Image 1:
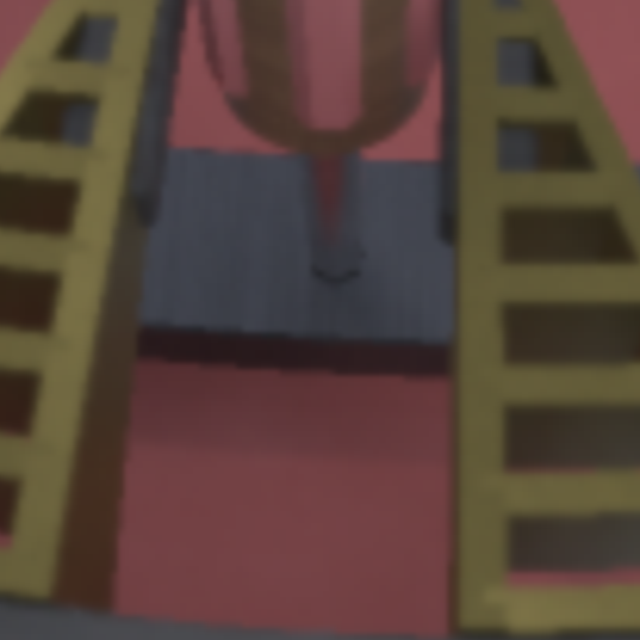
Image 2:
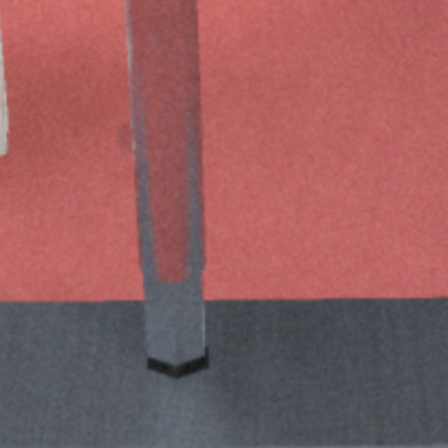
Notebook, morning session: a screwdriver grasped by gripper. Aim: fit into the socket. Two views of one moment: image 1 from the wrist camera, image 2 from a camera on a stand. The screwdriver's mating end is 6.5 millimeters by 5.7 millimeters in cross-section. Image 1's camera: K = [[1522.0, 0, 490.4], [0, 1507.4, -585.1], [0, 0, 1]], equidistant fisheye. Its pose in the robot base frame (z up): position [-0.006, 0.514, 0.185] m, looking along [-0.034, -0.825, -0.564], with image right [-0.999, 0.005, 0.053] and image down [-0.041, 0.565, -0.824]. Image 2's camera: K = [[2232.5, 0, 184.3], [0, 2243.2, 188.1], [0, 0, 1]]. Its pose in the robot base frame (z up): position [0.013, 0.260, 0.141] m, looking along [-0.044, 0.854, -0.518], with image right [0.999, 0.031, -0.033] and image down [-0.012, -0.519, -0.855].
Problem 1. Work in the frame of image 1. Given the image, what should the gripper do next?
It's lined up and straight, so slide it straight in.
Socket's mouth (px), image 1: [335, 259]
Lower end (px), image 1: [336, 256]
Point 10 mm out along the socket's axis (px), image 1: [333, 226]
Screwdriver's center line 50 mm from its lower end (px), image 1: [322, 47]
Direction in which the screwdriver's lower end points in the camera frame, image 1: [-0.05, 0.82, 0.57]
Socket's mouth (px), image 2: [178, 358]
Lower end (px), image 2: [176, 349]
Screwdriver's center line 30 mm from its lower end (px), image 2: [164, 79]
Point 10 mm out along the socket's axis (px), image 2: [174, 273]
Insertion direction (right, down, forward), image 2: [0.03, 0.85, 0.52]
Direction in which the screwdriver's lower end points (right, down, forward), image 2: [0.03, 0.86, 0.51]
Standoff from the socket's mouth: 0.0011 m
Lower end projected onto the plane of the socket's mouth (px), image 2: [176, 357]
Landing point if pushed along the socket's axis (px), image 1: [336, 260]
